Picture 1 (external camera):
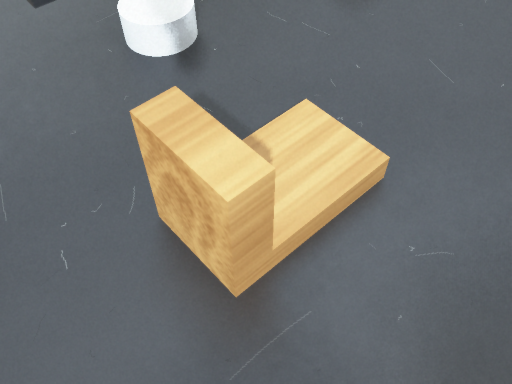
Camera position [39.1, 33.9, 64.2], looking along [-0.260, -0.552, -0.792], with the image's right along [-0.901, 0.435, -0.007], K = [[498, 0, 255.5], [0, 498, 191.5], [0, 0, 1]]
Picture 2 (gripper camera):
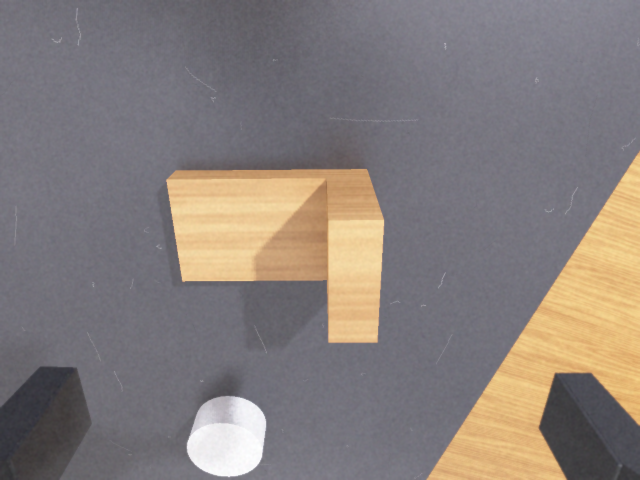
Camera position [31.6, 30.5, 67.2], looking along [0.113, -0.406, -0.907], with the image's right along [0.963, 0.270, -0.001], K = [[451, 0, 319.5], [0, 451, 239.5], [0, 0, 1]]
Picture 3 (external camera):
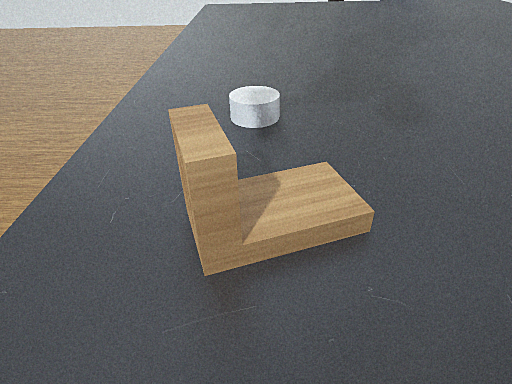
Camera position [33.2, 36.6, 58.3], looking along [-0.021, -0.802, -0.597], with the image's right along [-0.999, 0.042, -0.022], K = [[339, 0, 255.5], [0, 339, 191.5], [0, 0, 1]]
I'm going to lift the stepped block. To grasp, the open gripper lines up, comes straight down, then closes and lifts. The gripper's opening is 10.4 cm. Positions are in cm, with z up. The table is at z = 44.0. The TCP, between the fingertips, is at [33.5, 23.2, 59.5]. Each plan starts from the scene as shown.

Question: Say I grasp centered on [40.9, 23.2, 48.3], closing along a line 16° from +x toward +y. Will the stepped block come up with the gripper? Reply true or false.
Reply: false

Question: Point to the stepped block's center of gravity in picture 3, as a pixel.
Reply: [247, 197]

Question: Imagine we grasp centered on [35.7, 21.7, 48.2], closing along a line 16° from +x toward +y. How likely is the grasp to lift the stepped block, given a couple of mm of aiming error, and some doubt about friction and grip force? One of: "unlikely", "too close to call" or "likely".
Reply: likely

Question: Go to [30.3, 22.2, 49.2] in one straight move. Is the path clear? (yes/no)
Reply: no

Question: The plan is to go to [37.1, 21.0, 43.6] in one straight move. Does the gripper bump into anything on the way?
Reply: Yes.
